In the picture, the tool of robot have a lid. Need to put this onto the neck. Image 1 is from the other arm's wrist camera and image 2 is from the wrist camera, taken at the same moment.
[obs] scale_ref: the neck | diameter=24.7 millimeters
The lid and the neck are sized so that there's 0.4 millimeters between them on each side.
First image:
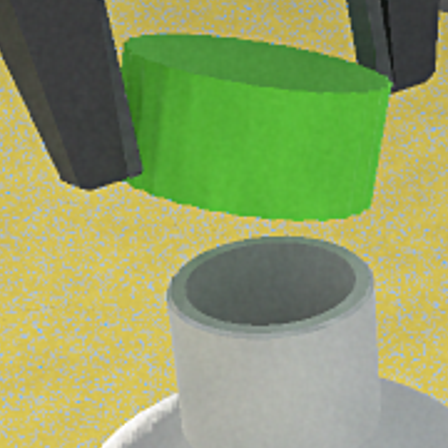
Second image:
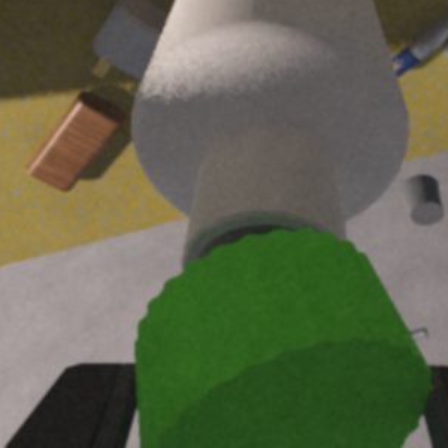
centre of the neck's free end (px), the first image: (270, 282)
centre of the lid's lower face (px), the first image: (241, 183)
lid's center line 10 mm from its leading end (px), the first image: (253, 98)
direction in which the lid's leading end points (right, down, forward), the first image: [-0.15, 0.91, 0.38]
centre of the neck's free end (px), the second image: (265, 272)
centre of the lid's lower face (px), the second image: (262, 322)
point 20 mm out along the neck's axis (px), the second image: (259, 420)
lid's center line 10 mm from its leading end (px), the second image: (286, 401)
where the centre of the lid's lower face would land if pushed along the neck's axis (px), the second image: (265, 250)
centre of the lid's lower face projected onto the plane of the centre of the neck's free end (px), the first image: (249, 267)
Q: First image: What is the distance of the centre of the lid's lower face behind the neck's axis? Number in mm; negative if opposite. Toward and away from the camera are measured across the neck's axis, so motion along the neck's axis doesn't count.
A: 4.2
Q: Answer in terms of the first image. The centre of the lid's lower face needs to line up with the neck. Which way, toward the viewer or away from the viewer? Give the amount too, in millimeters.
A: 4.2 mm toward
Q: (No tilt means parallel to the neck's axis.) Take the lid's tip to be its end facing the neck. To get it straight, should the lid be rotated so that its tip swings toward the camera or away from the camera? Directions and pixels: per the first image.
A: Away from the camera
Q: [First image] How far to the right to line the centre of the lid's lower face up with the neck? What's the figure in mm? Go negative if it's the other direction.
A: 2.3
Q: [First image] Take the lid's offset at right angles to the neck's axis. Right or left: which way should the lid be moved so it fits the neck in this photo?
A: right
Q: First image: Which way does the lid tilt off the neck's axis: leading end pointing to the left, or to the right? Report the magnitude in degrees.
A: 13 degrees left
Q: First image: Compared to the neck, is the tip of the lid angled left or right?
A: Left.
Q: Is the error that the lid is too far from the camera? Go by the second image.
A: No
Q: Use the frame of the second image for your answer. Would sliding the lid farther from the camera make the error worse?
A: No
